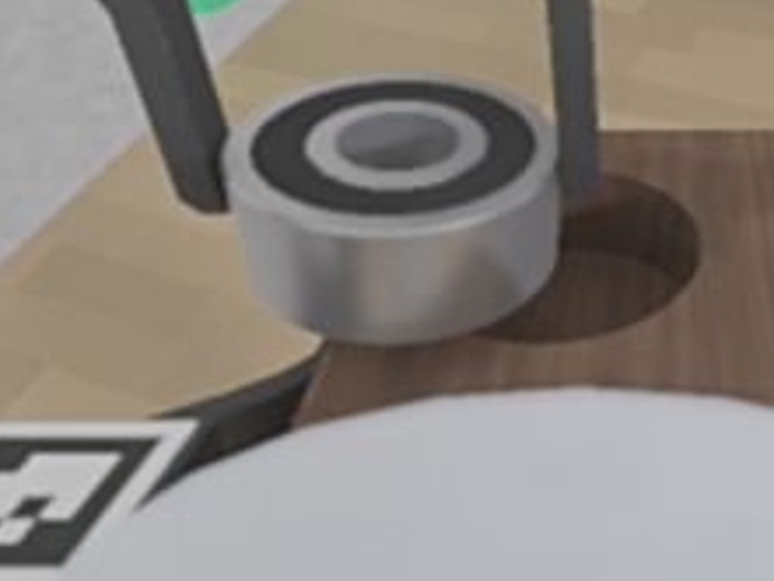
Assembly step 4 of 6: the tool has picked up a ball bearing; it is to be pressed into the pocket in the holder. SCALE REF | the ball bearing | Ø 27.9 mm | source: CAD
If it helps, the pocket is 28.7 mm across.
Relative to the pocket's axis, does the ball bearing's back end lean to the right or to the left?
right
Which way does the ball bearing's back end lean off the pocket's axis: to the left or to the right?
right
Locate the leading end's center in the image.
(407, 243)
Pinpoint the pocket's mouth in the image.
(556, 245)
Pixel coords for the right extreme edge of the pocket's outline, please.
(696, 224)
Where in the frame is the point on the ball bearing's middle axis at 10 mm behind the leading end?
(399, 150)
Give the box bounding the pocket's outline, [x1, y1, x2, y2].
[406, 170, 701, 343]
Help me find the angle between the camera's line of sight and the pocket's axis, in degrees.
54°
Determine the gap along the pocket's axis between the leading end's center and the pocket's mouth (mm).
2.4 mm
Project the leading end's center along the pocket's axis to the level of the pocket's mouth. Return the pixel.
(411, 263)
